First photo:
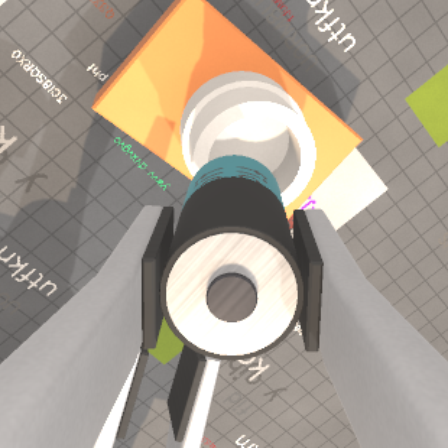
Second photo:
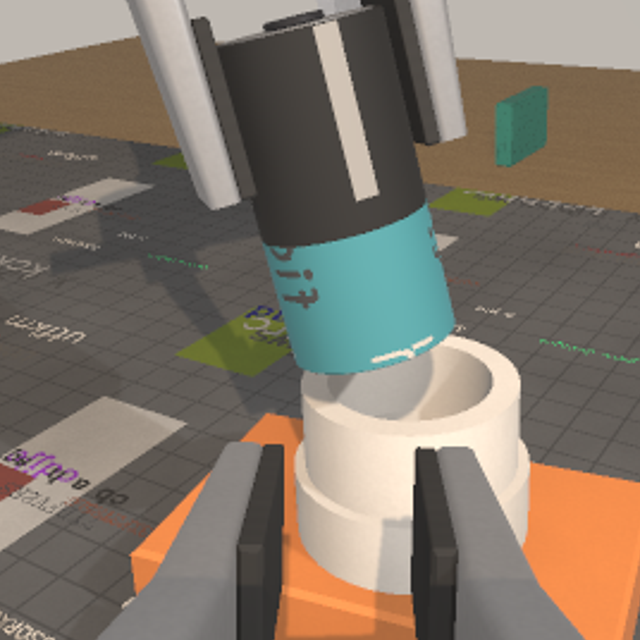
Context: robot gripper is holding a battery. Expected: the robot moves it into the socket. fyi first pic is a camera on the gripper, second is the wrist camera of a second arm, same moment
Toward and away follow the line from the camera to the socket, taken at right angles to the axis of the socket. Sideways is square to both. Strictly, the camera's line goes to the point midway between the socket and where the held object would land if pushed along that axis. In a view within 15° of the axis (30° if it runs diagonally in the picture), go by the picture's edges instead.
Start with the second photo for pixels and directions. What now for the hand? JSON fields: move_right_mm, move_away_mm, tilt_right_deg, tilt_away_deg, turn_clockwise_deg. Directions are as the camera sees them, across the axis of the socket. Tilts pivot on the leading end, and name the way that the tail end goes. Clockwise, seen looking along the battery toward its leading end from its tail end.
{"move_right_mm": 5.6, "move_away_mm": 8.6, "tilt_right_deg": 12, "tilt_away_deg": -5, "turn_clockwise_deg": 0}
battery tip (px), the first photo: [233, 200]
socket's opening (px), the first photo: [255, 161]
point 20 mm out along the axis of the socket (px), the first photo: [270, 192]
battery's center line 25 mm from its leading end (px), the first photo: [233, 237]
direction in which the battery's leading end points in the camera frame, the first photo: [-0.01, -0.16, 0.99]
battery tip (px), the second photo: [374, 340]
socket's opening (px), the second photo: [410, 378]
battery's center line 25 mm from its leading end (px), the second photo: [336, 189]
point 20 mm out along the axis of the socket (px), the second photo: [408, 269]
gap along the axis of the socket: 11.6 mm
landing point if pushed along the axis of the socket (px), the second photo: [376, 404]
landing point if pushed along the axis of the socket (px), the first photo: [227, 181]
